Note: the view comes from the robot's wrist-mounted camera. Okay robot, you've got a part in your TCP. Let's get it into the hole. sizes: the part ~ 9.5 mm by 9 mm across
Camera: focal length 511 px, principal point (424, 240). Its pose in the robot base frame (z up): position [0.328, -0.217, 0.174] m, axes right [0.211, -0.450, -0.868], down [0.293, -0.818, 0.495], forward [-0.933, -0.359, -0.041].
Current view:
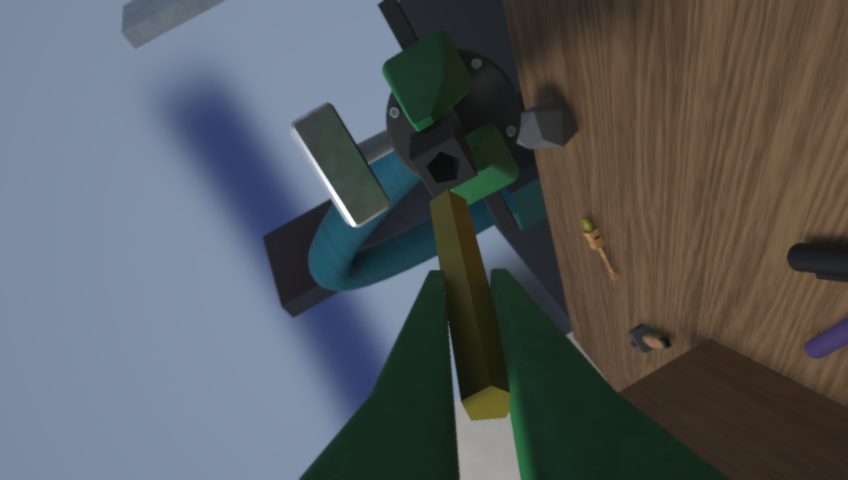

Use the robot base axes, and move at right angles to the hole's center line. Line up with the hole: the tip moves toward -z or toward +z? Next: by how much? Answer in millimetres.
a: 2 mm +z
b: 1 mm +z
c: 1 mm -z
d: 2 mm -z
c
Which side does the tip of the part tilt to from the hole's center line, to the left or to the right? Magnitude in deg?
2 degrees left
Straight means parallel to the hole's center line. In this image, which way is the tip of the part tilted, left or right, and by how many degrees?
Left, 2 degrees
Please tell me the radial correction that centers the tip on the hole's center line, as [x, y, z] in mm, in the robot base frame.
[0.7, 2.8, -1.2]
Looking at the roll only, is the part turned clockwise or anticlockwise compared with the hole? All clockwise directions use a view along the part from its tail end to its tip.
clockwise
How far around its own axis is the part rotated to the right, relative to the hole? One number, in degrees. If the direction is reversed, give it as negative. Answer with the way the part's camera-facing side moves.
10
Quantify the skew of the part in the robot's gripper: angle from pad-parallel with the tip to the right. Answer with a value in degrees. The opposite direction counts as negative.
-4
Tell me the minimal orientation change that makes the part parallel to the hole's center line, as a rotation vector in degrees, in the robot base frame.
[-2, 0, 7]
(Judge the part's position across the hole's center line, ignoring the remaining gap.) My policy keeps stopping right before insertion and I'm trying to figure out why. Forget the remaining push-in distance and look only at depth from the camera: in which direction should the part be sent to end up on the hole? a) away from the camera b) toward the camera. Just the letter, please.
b
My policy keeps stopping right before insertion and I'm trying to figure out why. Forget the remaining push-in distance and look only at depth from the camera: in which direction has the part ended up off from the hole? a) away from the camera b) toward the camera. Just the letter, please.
a
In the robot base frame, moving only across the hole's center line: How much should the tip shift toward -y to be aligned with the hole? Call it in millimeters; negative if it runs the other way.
-3
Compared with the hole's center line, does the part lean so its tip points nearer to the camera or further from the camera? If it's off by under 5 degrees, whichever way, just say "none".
nearer
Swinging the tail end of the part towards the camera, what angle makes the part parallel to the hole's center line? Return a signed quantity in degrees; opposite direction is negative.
7
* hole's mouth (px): (444, 168)
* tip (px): (447, 205)
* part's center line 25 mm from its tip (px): (460, 267)
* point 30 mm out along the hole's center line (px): (450, 216)
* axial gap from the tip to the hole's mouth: 18 mm
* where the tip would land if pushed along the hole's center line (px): (444, 178)
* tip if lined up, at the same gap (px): (447, 194)
